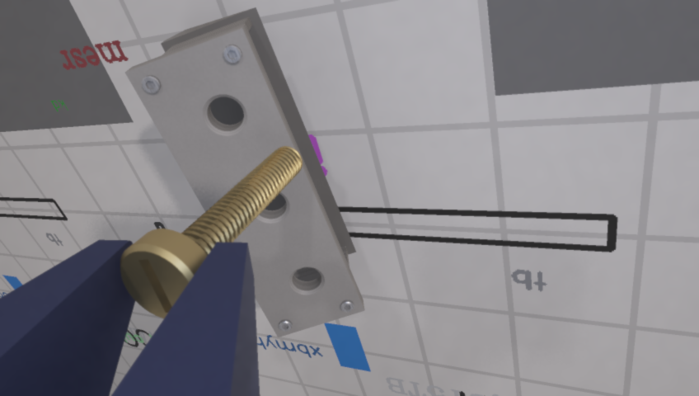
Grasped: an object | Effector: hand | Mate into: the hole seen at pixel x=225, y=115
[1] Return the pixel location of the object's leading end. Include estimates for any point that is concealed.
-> [288, 160]
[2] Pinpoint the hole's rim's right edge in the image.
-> [243, 120]
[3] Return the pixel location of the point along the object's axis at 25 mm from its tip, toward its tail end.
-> [249, 197]
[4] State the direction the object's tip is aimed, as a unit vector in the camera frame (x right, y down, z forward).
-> [0.31, -0.46, 0.83]
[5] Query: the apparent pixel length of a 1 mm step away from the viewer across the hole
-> 3.1
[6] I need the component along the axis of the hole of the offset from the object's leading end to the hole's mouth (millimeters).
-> 7.2 mm
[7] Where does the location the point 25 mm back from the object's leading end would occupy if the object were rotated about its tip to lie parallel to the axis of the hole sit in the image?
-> [285, 199]
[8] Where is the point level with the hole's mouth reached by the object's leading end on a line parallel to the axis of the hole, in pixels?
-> [289, 150]
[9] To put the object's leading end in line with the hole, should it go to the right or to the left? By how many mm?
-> Left, 21.7 mm
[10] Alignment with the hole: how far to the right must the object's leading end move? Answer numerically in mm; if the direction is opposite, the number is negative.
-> -21.7
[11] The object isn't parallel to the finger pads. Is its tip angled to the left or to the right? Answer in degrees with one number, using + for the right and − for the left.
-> 16
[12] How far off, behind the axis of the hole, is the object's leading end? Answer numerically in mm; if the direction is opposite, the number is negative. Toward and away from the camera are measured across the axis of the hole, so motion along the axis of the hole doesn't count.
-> 6.1
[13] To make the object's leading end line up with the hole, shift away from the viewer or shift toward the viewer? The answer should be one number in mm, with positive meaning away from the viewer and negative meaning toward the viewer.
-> -6.1
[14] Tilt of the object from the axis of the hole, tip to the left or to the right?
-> Right
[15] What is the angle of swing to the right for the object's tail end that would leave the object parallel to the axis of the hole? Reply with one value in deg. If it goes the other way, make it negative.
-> 21
